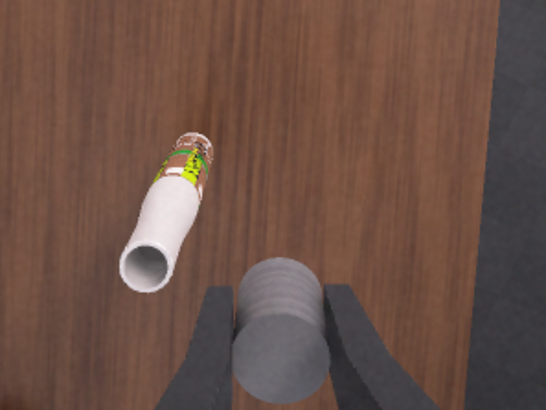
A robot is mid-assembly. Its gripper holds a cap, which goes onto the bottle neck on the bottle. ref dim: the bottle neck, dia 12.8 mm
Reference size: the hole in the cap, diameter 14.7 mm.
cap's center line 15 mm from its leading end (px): [280, 339]
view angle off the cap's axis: 31.3°
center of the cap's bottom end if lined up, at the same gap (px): [139, 283]
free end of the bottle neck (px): [145, 267]
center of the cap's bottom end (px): [280, 296]
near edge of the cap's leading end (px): [287, 257]
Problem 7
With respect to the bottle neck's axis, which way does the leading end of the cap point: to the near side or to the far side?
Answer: near side
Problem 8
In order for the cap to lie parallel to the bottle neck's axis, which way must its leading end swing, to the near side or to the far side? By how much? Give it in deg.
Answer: far side, 4.7°
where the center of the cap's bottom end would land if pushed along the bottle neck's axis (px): [278, 279]
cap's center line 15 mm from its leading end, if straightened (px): [282, 333]
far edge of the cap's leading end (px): [273, 334]
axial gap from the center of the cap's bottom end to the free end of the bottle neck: 8.3 mm
